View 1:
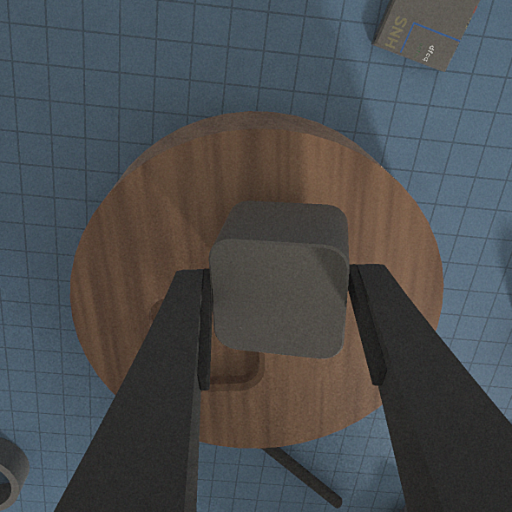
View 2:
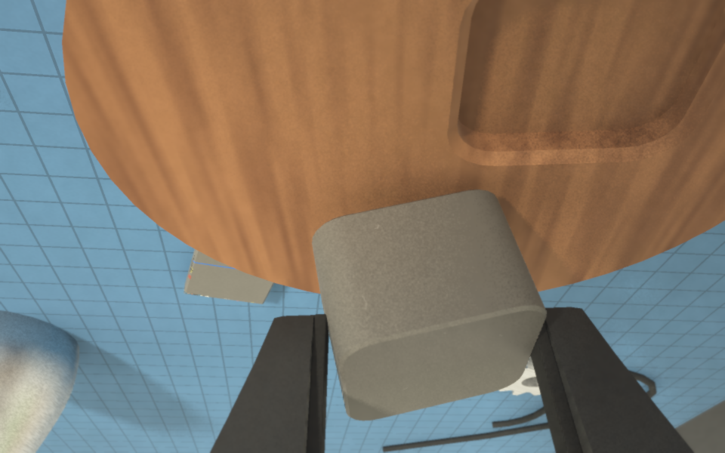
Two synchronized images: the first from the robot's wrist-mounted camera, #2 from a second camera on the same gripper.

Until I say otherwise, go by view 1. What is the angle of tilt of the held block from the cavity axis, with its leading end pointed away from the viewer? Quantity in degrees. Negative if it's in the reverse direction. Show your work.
If it were straight, the held block would be seen about 28° from end-on
It's seen about 30° from end-on
Its tail end leans 30 - 28 = 2° away from the viewer, so its leading end points toward the viewer
=> -2
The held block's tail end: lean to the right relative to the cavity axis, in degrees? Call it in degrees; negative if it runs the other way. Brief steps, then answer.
Leading end at [286, 254]
20 mm back along its center line: [277, 296]
If it were straight, that would be at [296, 293]
The difference has a component of 17.9 px to the left
At about 4.28 px/mm, that's 17.9 / 4.28 = 4.2 mm
Its tail end leans asin(4.2 / 20) = 12° that way, so its leading end points to the right
=> -12
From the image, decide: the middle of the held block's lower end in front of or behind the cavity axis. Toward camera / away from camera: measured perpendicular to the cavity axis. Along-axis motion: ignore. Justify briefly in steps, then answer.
View 1: leading end at [286, 254], cavity at [205, 345]
View 2: leading end at [404, 254], cavity at [589, 80]
Let g be the gap along the axis, d the offset away from view 1's camera, and s the offset to the right in view 1
s ≈ 24.8 mm
In view 1 it looks -25.5 mm out along the axis: 0.62 g + 0.78 d - 0.1 s = -25.5
In view 2 it looks 19.4 mm out along the axis: 0.75 g - 0.61 d - 0.27 s = 19.4
Solving: g = 6.6 mm, d = -34.7 mm
=> in front
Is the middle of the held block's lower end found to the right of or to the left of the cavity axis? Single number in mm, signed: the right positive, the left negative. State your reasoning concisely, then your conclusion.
Leading end at [286, 254], cavity at [205, 345]
Gap along the axis ≈ 6.6 mm
Pushed straight in, it lands at [284, 243]
Its miss has a component of 82.4 px to the right
Scale that way ≈ 3.32 px/mm
Offset = 82.4 / 3.32 = 24.8 mm
=> 24.8
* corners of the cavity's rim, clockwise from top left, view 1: [145, 301], [258, 297], [260, 386], [157, 389]
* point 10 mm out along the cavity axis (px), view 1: [203, 367]
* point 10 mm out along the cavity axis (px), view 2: [604, 137]
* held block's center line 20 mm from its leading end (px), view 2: [436, 357]
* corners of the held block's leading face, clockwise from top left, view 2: [311, 222], [497, 183], [477, 280], [326, 313]
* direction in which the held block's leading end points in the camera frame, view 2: [-0.22, -0.80, 0.56]
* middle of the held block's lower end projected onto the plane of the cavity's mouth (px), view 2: [402, 223]
